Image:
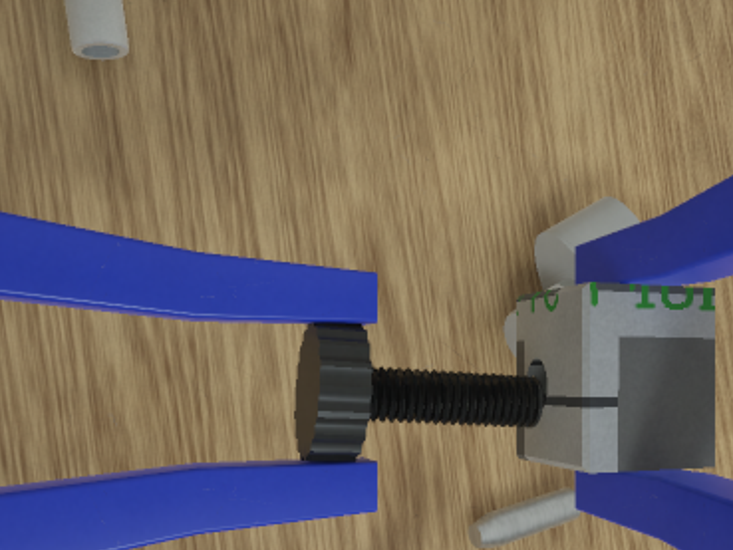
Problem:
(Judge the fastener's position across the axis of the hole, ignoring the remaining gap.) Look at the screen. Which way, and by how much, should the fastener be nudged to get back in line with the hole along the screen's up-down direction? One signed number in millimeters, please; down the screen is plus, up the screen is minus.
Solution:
-3.0 mm

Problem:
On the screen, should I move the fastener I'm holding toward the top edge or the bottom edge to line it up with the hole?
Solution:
top

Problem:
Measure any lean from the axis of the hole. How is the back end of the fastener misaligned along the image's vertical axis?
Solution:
Tilted up

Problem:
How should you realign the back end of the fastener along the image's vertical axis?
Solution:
Tilt it down

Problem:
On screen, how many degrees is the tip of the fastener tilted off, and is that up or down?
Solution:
3.4°, down
